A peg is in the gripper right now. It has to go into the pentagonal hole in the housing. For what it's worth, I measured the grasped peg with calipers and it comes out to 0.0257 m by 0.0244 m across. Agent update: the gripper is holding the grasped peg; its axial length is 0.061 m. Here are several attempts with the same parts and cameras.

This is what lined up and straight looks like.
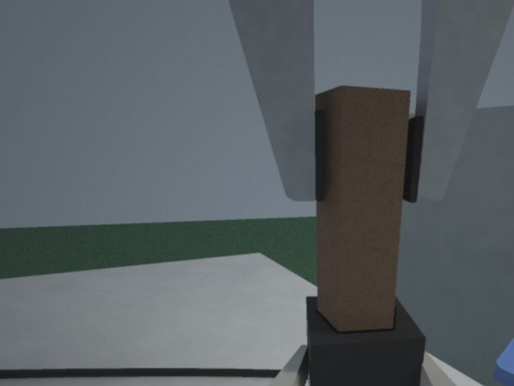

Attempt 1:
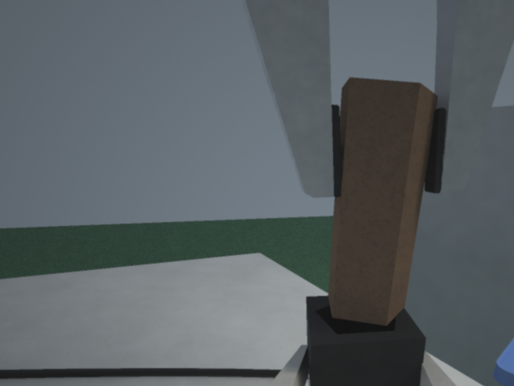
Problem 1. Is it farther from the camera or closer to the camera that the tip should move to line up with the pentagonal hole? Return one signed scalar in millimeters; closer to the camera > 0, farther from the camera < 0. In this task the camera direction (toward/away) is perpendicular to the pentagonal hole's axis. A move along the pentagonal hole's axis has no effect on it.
1.5
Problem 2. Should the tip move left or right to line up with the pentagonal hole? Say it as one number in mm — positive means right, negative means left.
-1.5
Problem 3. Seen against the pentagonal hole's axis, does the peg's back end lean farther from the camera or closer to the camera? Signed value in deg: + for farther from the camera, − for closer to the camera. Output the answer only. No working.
-1
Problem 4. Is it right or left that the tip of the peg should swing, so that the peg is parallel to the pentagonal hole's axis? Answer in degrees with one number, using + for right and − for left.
4

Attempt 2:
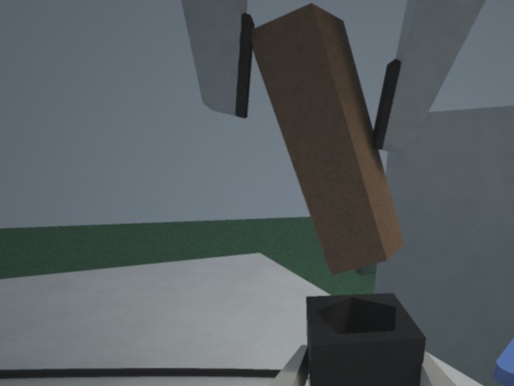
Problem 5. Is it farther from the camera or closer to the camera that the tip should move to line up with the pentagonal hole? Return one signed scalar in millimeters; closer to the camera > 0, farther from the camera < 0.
3.1
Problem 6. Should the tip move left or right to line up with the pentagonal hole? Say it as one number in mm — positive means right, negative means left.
-0.7
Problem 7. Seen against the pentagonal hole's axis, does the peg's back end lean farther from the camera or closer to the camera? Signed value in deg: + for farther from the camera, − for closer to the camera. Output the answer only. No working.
2
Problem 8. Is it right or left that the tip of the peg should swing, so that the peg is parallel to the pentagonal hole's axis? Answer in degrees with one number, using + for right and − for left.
-19

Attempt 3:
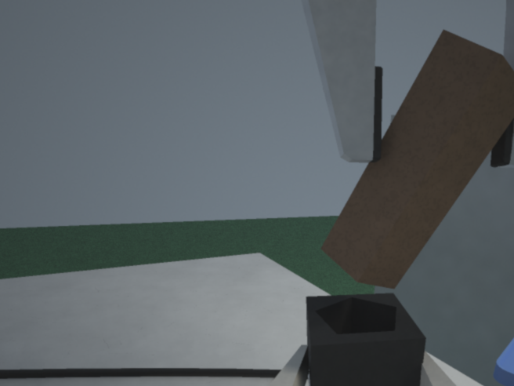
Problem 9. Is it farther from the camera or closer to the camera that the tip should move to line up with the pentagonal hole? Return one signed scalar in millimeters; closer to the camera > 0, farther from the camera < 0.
4.1
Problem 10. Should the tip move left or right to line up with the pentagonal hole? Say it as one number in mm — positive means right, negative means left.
0.7
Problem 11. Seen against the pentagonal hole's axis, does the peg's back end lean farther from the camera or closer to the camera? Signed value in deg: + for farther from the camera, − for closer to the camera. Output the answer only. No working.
-5
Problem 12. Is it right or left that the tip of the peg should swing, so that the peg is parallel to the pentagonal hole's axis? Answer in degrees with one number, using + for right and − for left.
28

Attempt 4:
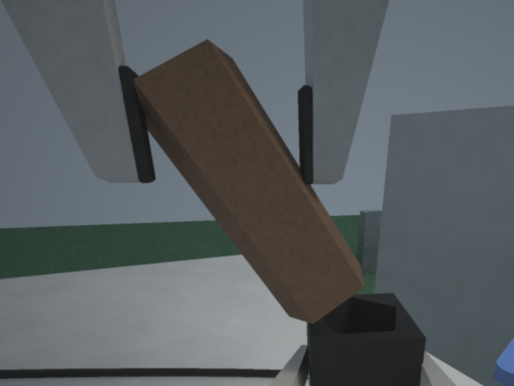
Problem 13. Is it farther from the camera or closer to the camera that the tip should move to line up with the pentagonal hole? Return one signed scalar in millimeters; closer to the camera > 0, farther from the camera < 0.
-8.0
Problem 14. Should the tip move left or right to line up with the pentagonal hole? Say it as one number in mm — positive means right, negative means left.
9.1
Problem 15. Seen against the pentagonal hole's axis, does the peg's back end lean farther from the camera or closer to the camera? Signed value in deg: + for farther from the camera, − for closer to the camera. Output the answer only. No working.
-2
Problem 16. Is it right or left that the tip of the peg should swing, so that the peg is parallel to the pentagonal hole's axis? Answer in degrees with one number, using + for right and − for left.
-32

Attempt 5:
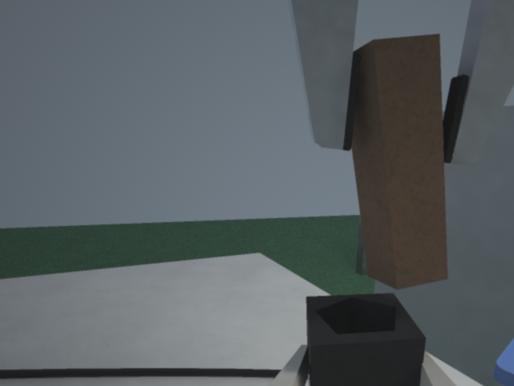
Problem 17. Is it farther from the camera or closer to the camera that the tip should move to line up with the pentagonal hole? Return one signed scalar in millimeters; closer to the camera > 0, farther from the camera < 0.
7.8
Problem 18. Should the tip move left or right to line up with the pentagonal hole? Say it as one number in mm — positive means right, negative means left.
-15.2
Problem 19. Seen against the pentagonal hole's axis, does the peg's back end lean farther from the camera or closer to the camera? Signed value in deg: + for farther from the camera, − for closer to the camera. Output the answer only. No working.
-3
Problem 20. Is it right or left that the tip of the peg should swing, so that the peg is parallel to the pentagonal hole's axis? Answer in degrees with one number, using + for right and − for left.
-9

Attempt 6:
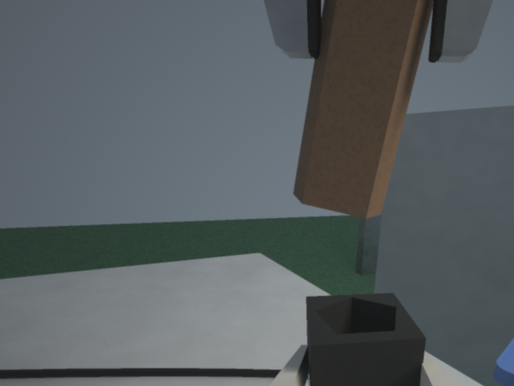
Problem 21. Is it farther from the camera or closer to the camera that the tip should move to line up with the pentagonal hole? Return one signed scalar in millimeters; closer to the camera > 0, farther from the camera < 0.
-2.4
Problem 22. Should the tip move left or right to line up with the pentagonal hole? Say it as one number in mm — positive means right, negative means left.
7.3
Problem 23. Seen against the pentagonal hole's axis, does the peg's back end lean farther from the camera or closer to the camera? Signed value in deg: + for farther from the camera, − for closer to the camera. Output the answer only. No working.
1
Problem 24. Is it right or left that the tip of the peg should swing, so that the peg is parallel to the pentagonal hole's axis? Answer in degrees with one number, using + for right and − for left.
11

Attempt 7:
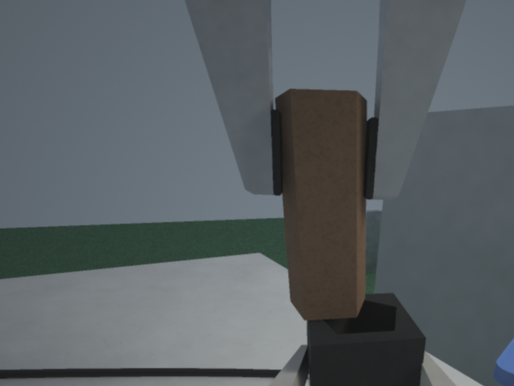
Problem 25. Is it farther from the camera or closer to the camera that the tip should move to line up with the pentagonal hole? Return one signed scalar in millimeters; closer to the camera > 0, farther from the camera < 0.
6.3
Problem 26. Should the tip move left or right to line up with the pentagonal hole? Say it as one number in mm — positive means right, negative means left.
9.8
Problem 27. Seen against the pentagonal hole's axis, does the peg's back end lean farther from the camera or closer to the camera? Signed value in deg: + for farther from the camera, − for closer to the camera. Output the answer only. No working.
0
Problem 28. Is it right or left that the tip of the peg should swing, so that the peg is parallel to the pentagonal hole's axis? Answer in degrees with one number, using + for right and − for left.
-2
